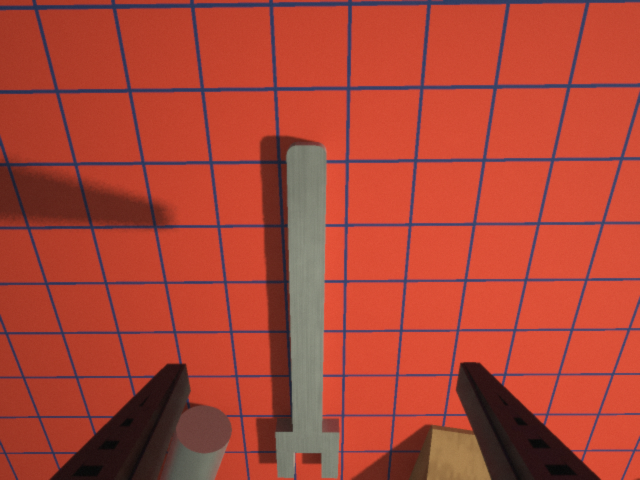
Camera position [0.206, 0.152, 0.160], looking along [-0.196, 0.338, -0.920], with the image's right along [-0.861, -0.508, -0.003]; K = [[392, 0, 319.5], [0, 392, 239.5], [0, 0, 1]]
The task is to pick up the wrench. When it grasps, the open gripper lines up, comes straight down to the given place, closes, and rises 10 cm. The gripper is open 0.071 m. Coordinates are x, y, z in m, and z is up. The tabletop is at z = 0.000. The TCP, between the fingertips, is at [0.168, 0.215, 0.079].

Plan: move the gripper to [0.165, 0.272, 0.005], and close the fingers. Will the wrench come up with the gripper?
Yes

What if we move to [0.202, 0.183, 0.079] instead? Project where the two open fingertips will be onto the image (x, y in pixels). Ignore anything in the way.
[106, 216] and [430, 214]

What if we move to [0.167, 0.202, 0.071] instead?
[222, 327] and [483, 326]

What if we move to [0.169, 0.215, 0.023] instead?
[230, 276] and [411, 275]

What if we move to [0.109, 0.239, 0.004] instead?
[328, 350] and [474, 349]
